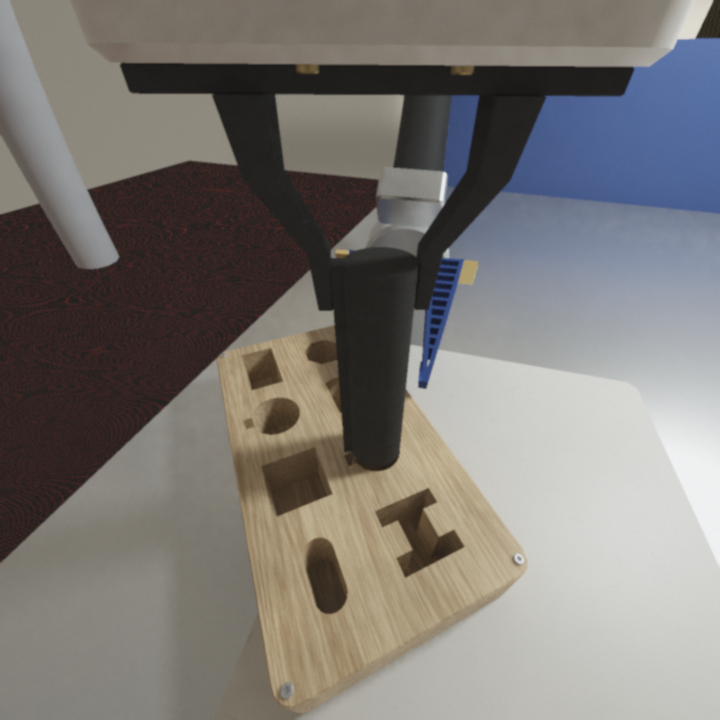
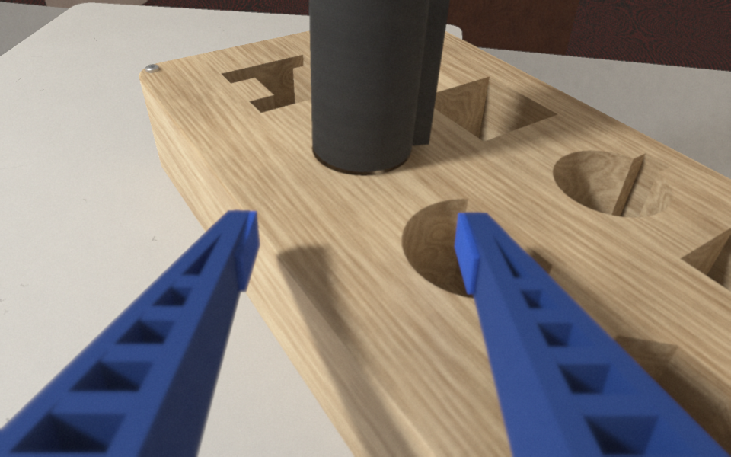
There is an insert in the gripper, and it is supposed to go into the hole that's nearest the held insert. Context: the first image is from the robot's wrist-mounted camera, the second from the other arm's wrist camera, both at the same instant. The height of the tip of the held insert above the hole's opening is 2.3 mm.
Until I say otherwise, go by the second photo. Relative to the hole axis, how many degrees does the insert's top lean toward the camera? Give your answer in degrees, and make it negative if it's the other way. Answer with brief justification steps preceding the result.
Tip at (362, 141)
30 mm back along its center line: (367, 37)
If it were straight, that would be at (364, 35)
The difference has a component of 1.7 px toward the camera
At about 1.59 px/mm, that's 1.7 / 1.59 = 1.1 mm
Its top leans asin(1.1 / 30) = 2° that way, so its tip points away from the camera
=> 2
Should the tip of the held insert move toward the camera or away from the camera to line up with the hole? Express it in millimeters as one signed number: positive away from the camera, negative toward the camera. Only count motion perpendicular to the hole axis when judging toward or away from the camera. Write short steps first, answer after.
The second photo: tip at (362, 141), hole at (361, 147)
The first photo: tip at (376, 445), hole at (375, 449)
Let g be the gap along the axis, d the offset away from the second photo's camera, and s the offset to the right in the second photo
s ≈ 0.1 mm
In the second photo it looks 1.4 mm out along the axis: 0.85 g + 0.53 d = 1.4
In the first photo it looks 2.1 mm out along the axis: 0.55 g - 0.83 d + 0.09 s = 2.1
Solving: g = 2.3 mm, d = -1.0 mm
=> 1.0
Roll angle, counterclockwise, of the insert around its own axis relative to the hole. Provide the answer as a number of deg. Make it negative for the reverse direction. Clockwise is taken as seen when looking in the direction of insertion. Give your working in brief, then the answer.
Across its tip, its midline runs from (304, 146) to (418, 138)
Matched to the hole, that would run from (311, 158) to (408, 126)
So it's rolled about 22° clockwise
=> -22
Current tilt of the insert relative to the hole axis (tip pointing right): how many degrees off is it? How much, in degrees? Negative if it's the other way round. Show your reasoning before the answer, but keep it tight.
Tip at (362, 141)
30 mm back along its center line: (367, 37)
If it were straight, that would be at (364, 35)
The difference has a component of 2.6 px right
At about 4.12 px/mm, that's 2.6 / 4.12 = 0.6 mm
Its top leans asin(0.6 / 30) = 1° that way, so its tip points left
=> -1
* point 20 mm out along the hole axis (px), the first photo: (376, 428)
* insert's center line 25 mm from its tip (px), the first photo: (376, 416)
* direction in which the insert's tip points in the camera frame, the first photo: [0.01, 0.77, 0.64]
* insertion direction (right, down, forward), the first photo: [-0.01, 0.74, 0.67]
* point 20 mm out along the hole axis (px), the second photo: (363, 81)
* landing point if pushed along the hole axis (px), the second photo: (361, 149)
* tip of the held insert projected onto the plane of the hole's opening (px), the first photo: (375, 448)
